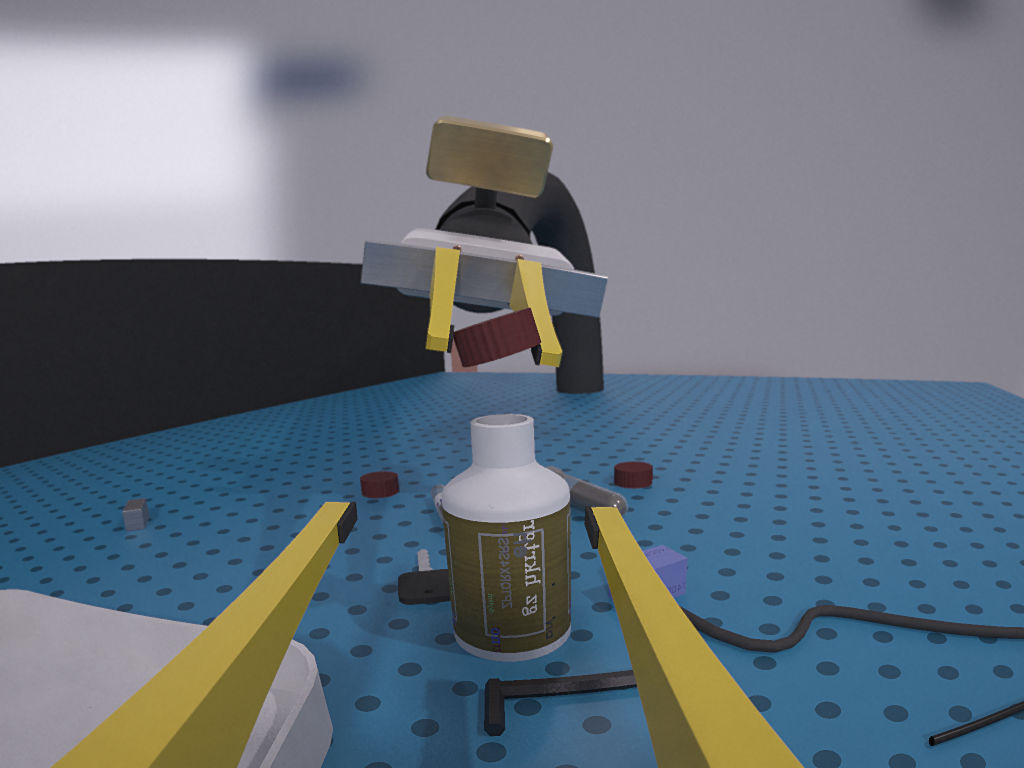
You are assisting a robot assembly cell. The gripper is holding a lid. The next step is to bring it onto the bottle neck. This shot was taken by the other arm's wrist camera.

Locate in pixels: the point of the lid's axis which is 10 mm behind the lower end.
x=493, y=326
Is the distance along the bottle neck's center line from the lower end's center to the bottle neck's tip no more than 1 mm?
No
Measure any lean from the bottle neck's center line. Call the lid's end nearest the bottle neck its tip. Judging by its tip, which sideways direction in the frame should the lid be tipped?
Left
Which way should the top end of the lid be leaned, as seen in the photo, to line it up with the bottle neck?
Right
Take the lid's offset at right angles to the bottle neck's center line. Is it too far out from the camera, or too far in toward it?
Too far in toward the camera, 5.9 mm.
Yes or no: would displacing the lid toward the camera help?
No
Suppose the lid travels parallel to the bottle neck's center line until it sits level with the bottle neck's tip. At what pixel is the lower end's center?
x=505, y=422
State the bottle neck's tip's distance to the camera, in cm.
19.6 cm
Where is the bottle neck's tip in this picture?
x=501, y=419
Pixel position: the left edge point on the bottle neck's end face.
x=471, y=421
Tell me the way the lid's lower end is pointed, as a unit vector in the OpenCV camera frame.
[0.30, 0.94, 0.16]
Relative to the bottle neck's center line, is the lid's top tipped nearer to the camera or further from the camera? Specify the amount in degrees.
Nearer, 1°
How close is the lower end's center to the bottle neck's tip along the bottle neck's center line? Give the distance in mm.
23.6 mm
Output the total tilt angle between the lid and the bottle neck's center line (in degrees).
15°
